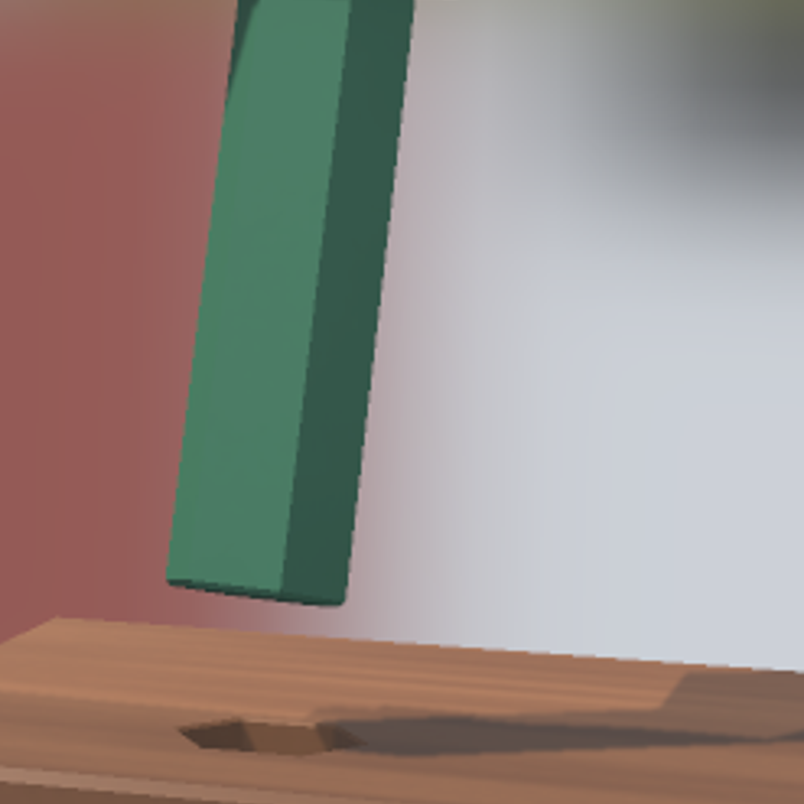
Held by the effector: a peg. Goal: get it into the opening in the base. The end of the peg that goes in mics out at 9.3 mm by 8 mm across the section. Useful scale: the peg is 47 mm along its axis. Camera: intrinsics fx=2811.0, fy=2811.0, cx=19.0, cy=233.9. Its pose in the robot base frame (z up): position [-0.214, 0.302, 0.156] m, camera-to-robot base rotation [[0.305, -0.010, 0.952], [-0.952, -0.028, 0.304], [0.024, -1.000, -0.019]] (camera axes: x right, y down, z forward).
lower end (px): [253, 596]
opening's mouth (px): [270, 736]
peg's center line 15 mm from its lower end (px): [289, 299]
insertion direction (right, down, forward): [-0.02, 1.00, 0.02]
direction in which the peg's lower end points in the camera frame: [-0.13, 0.98, -0.14]
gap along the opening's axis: 7.1 mm
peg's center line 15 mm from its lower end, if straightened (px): [261, 294]
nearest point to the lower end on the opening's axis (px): [273, 594]
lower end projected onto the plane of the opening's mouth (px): [250, 738]
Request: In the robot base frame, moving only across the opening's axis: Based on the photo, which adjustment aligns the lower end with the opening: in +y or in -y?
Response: -y
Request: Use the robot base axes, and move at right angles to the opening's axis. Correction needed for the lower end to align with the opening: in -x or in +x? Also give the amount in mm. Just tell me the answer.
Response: 1.1 mm +x
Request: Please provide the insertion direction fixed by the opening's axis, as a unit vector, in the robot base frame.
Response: [0.00, 0.00, -1.00]
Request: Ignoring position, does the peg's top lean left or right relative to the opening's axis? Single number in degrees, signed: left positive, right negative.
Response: -5
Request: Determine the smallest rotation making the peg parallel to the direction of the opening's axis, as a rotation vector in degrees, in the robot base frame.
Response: [-3, -11, 0]
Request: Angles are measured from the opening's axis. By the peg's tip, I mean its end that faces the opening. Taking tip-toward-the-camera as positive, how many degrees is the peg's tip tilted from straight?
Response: 10 degrees
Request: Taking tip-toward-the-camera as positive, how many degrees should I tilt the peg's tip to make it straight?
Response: -10 degrees
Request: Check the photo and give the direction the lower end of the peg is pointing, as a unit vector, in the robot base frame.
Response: [-0.19, 0.05, -0.98]
